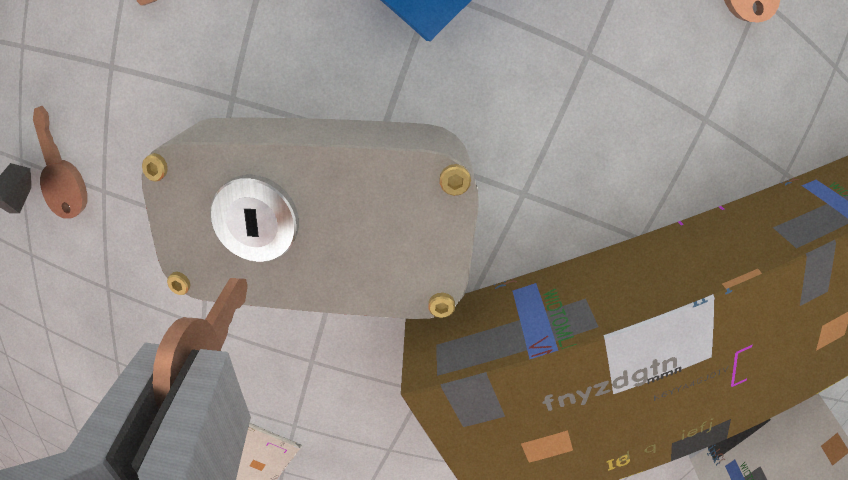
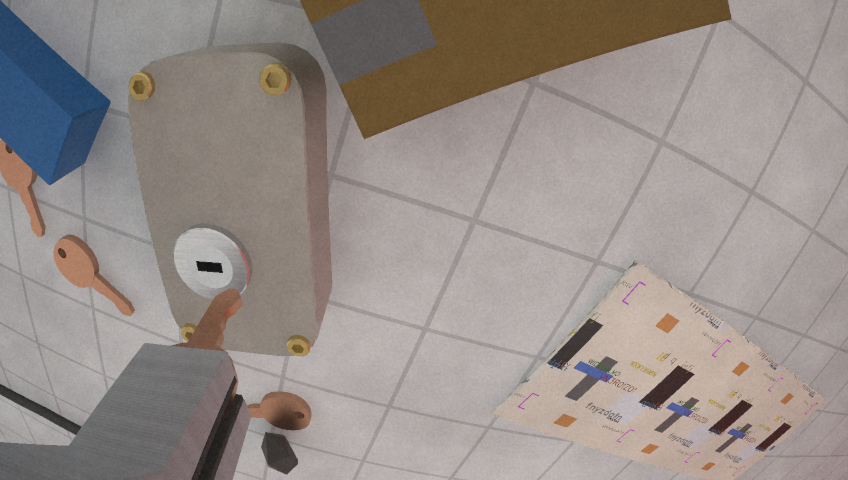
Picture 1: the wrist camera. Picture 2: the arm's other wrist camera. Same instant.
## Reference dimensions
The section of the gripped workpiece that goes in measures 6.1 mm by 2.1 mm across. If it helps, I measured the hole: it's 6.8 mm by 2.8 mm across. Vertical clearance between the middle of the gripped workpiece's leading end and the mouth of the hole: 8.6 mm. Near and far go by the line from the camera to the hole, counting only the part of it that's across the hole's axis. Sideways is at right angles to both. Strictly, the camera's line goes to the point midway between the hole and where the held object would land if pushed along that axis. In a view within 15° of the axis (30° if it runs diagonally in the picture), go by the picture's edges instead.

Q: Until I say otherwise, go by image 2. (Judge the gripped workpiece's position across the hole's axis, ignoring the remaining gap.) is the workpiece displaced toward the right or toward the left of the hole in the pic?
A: toward the right

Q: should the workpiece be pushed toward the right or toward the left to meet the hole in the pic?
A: toward the left

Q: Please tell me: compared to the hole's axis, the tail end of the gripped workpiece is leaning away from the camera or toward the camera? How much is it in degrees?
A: 0°

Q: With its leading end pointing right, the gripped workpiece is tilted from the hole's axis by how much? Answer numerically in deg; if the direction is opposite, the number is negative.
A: 0

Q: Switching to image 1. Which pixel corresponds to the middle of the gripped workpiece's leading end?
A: (242, 282)

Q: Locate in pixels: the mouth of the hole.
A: (251, 222)

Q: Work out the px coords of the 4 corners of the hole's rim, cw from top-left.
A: (243, 208), (255, 208), (259, 237), (247, 236)

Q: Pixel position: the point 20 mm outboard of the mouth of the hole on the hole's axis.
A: (215, 274)

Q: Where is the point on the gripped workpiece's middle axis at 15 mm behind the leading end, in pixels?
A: (216, 328)

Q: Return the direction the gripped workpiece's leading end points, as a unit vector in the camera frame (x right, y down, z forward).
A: [0.01, -0.49, 0.87]

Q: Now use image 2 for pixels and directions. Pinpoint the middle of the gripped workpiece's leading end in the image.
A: (234, 292)

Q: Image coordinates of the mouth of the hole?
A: (209, 266)

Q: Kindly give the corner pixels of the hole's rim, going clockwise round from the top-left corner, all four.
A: (195, 260), (221, 262), (223, 273), (198, 270)

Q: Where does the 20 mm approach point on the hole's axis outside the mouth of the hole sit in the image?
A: (173, 319)

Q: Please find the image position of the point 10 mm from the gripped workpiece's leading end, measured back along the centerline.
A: (217, 321)

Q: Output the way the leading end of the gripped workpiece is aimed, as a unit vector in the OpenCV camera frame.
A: [0.00, -0.48, 0.88]

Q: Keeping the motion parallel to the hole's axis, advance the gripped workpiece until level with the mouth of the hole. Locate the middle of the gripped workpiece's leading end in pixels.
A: (246, 271)

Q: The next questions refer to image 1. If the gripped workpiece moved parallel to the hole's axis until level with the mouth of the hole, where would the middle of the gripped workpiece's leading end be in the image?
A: (254, 260)
